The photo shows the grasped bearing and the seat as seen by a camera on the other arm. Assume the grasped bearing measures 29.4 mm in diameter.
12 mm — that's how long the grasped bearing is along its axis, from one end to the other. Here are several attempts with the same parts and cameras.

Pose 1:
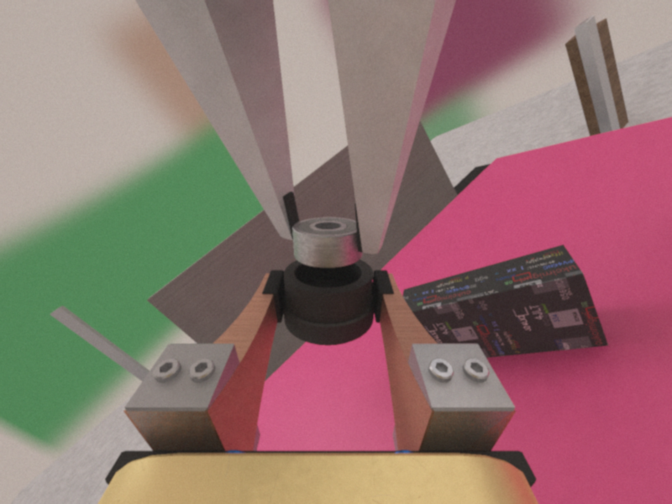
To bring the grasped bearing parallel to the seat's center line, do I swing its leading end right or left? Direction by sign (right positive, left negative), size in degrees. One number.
0

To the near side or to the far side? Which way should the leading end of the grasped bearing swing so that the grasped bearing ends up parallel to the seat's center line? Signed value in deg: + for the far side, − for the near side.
0
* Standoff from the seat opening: 8.3 mm

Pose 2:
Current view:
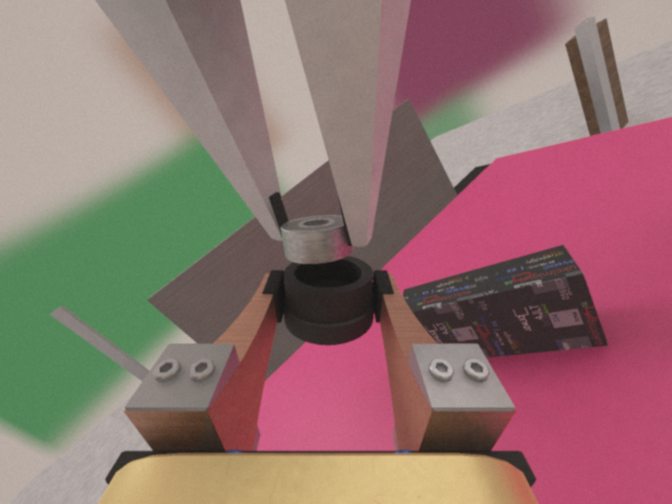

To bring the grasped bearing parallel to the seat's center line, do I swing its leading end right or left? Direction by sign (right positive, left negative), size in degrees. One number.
-5

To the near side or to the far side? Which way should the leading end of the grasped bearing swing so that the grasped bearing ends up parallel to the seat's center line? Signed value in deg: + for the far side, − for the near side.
+2
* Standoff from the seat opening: 9.8 mm

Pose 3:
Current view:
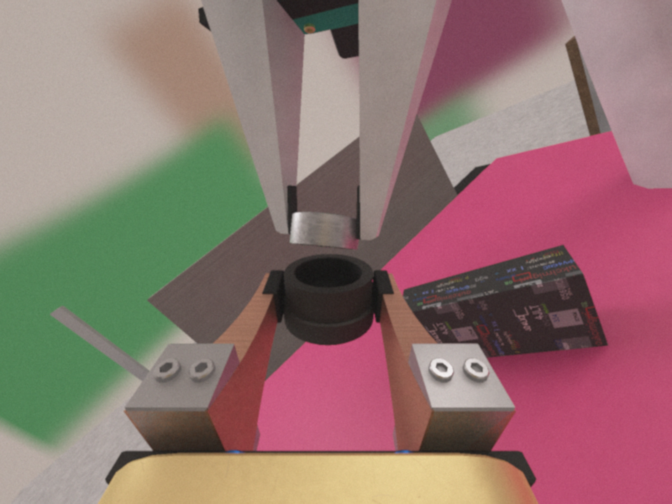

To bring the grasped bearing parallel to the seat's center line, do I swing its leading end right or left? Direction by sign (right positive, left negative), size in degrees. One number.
+6

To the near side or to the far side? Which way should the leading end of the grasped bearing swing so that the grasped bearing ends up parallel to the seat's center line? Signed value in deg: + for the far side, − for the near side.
+22
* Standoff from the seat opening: 11.1 mm

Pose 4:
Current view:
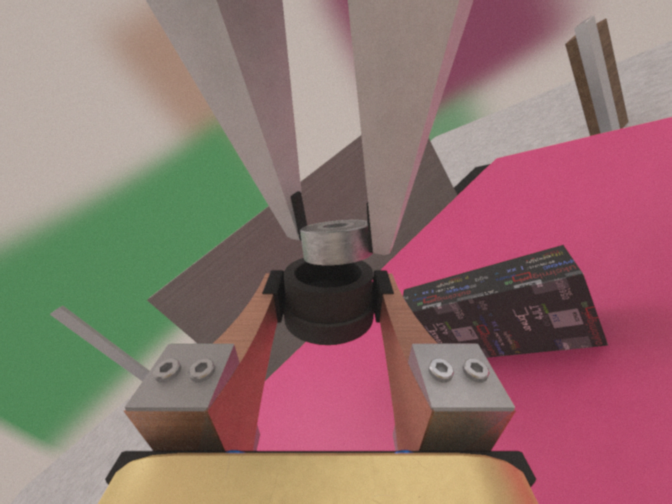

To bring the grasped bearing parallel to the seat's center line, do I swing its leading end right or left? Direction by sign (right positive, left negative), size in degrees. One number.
-5

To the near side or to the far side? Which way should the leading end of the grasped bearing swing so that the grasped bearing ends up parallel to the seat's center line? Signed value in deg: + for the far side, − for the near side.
+7
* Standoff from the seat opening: 8.8 mm
